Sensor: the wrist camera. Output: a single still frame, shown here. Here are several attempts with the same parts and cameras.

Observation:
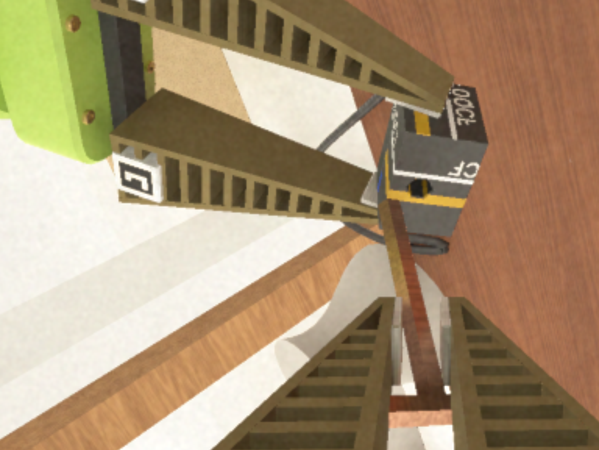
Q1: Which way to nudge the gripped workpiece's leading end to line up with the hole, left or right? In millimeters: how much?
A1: Right, 9.9 mm
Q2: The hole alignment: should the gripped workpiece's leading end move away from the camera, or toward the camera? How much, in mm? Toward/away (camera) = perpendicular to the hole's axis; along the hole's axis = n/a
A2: Toward, 2.1 mm
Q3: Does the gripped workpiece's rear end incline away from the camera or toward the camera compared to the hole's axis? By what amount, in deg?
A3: Away, 1.9°

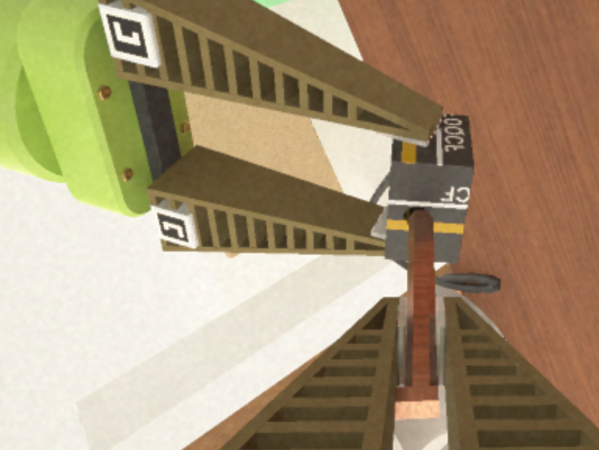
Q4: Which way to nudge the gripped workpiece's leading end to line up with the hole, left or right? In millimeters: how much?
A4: Left, 1.5 mm
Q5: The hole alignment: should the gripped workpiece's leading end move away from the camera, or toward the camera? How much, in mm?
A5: Away, 1.4 mm
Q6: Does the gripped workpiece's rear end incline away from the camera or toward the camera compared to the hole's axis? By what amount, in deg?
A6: Toward, 1.7°

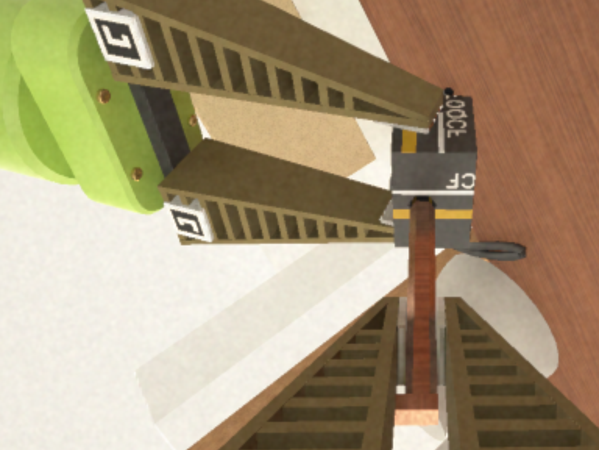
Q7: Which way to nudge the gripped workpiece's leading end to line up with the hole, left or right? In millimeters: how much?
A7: 0.0 mm
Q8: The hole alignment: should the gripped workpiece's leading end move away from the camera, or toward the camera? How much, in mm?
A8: 0.0 mm
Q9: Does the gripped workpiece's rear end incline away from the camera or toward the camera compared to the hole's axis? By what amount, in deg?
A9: 0.0°

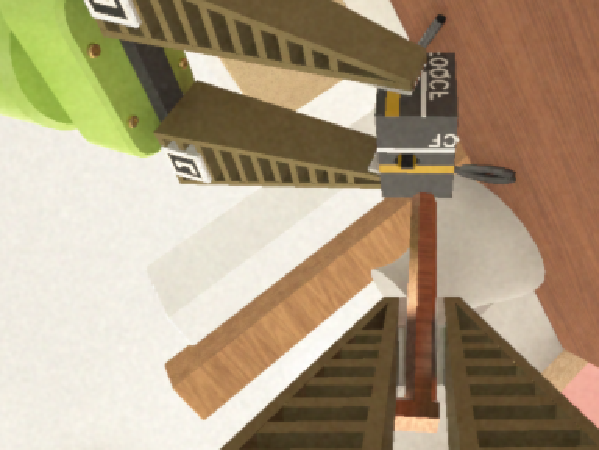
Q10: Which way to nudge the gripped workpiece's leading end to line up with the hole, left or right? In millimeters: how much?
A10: Left, 5.7 mm
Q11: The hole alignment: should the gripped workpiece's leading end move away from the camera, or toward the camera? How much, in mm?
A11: Away, 4.4 mm
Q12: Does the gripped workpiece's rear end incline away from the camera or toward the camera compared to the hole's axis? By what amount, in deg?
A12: Toward, 3.7°
